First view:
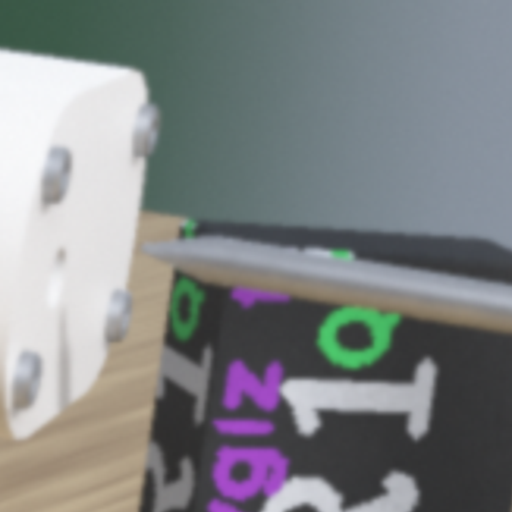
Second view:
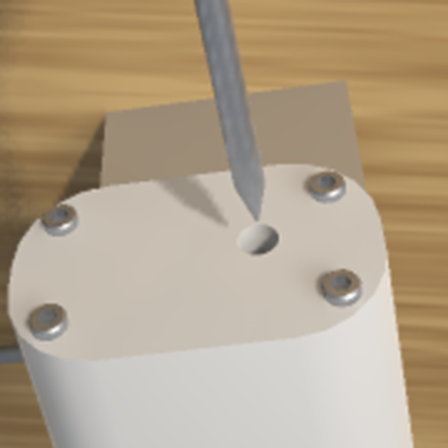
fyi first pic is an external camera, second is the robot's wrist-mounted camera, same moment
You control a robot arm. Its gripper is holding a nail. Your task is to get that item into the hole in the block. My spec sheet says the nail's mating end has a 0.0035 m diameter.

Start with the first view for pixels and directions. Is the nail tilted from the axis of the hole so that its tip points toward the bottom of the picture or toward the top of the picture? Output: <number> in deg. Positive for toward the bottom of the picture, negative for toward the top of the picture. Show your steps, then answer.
Tip at x=141, y=247
20 mm back along its center line: x=396, y=290
If it were straight, that would be at x=397, y=284
The difference has a component of 5.6 px toward the bottom of the picture
At about 13.14 px/mm, that's 5.6 / 13.14 = 0.4 mm
Its rear end leans asin(0.4 / 20) = 1° that way, so its tip points toward the top of the picture
=> -1

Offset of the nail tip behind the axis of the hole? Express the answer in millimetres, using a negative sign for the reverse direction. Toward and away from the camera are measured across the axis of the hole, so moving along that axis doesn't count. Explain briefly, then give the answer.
The first view: tip at x=141, y=247, hole at x=57, y=276
The second view: tip at x=257, y=219, hole at x=258, y=239
Let g be the gap along the axis, d the offset away from the first view's camera, and s the offset downward in the first view
s ≈ -3.1 mm
In the first view it looks 5.9 mm out along the axis: 0.98 g + 0.2 d = 5.9
In the second view it looks 0.3 mm across the axis (right is positive): -0.97 d + 0.25 s = 0.3
Solving: g = 6.2 mm, d = -1.1 mm
=> -1.1
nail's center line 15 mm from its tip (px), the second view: x=234, y=113
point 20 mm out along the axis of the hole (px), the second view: x=231, y=105
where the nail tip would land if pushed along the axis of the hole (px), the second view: x=265, y=260
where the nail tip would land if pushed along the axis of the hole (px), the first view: x=61, y=236

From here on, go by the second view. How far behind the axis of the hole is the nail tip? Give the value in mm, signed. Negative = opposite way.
-3.3

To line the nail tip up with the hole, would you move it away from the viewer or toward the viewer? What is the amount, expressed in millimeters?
3.3 mm away
